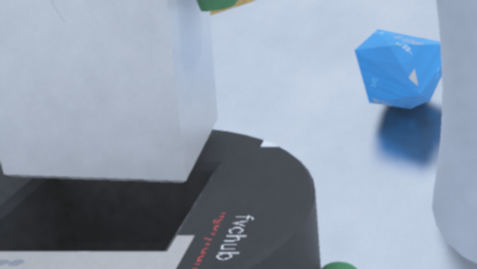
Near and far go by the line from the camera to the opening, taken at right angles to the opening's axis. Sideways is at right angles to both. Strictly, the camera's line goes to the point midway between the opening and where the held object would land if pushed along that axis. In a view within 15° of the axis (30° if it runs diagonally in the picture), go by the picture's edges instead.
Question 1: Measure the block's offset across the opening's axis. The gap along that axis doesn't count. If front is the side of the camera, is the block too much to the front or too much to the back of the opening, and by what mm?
Too much to the back, 12 mm.
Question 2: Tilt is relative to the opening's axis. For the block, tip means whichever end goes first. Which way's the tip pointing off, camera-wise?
Away from the camera.
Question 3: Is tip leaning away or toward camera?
away
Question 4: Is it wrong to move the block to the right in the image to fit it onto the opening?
Yes
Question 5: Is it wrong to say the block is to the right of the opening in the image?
No
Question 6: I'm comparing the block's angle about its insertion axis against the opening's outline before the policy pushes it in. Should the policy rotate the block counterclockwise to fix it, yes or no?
No.
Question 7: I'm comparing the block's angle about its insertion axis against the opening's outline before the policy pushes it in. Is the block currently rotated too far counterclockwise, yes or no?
Yes.
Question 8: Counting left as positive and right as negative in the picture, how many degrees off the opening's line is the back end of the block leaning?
-3°
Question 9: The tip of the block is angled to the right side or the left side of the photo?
It is angled to the left side.
